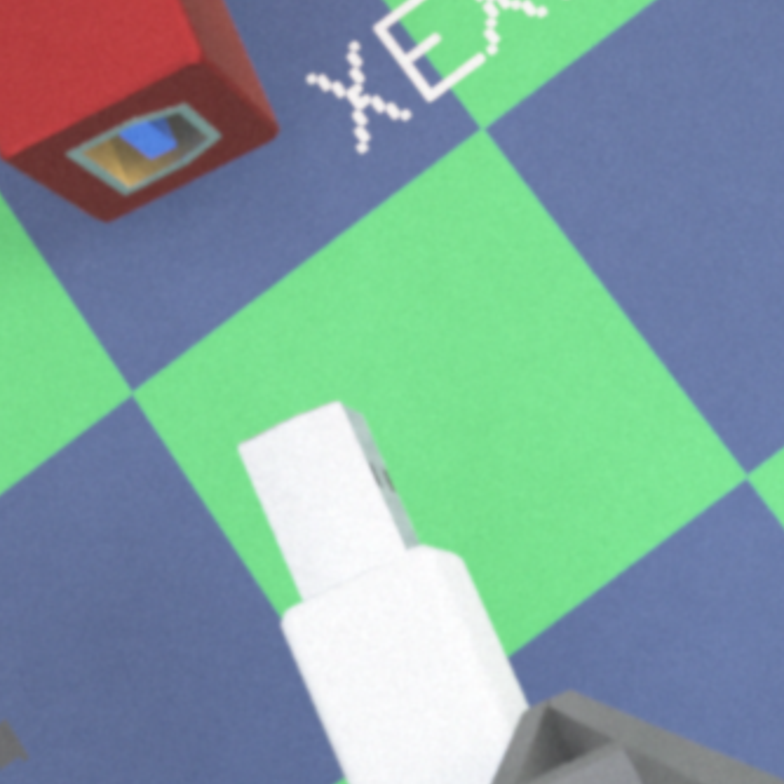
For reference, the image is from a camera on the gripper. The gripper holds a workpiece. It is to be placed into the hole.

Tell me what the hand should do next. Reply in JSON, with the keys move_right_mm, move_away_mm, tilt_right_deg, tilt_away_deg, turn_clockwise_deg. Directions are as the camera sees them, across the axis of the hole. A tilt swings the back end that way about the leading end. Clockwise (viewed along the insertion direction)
{"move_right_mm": -2.2, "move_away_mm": 2.8, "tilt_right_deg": 0, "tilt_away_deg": -1, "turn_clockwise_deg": 0}
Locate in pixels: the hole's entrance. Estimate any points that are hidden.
[150, 147]
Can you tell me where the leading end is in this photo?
[303, 428]
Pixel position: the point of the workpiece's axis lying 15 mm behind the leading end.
[388, 622]
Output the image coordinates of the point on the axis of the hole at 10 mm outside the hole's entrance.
[198, 263]
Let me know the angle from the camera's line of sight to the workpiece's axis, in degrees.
75
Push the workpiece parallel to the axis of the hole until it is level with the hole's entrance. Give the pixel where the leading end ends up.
[171, 120]
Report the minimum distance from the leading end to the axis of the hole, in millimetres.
4
